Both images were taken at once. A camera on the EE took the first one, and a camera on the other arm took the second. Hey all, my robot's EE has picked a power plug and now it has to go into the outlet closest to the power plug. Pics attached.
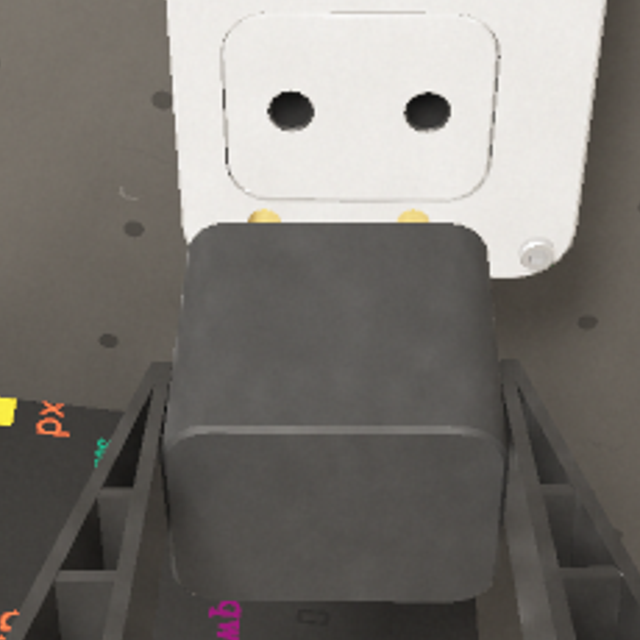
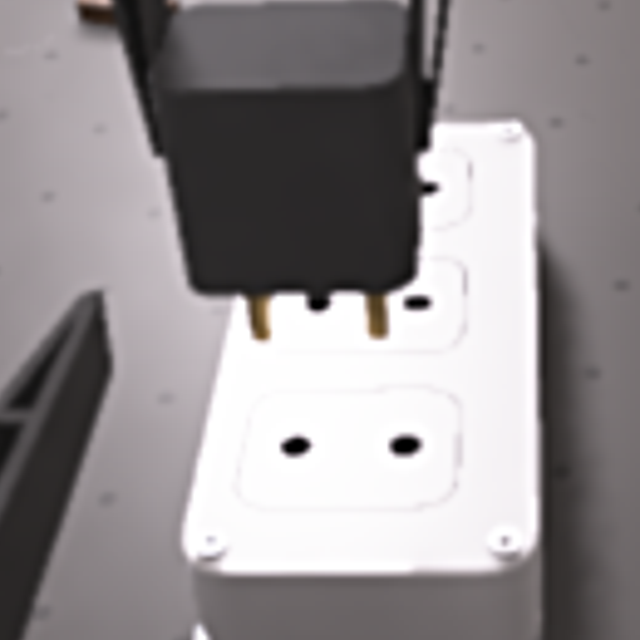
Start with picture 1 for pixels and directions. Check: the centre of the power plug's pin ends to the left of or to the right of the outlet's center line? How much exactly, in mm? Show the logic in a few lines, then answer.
Leading end at (338, 220), outlet at (359, 112)
Gap along the axis ≈ 24.8 mm
Pushed straight in, it lands at (340, 116)
Its miss has a component of 18.8 px left
Scale that way ≈ 7.18 px/mm
Offset = 18.8 / 7.18 = 2.6 mm
Answer: Left, 2.6 mm

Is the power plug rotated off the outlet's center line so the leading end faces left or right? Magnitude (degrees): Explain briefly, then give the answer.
Leading end at (338, 220)
50 mm back along its center line: (334, 499)
If it were straight, that would be at (334, 499)
The difference has a component of 0.0 px left
At about 9.49 px/mm, that's 0.0 / 9.49 = 0.0 mm
Its tail end leans asin(0.0 / 50) = 0° that way
Answer: 0°

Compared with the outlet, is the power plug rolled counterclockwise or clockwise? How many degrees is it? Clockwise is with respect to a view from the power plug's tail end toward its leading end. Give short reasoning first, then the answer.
Across its leading end, its midline runs from (248, 220) to (429, 221)
Matched to the outlet, that would run from (248, 220) to (429, 221)
So it's rolled about 0°
Answer: 0°

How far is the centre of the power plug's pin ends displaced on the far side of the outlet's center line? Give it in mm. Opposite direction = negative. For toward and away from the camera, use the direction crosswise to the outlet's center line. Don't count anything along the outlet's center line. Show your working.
Picture 1: leading end at (338, 220), outlet at (359, 112)
Picture 2: leading end at (320, 337), outlet at (350, 445)
Let g be the gap along the axis, d the offset away from picture 1's camera, and s the offset to the right in picture 1
s ≈ -2.6 mm
In picture 1 it looks 13.7 mm out along the axis: 0.53 g + 0.85 d + 0.01 s = 13.7
In picture 2 it looks 18.0 mm out along the axis: 0.73 g - 0.67 d - 0.11 s = 18.0
Solving: g = 24.9 mm, d = 0.6 mm
Answer: 0.6
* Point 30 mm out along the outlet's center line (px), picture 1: (359, 240)
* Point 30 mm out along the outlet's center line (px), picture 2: (334, 309)
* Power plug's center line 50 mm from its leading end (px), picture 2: (285, 63)
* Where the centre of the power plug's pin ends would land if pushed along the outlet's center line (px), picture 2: (334, 449)

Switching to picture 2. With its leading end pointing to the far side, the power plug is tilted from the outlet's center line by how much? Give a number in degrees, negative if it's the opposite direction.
0
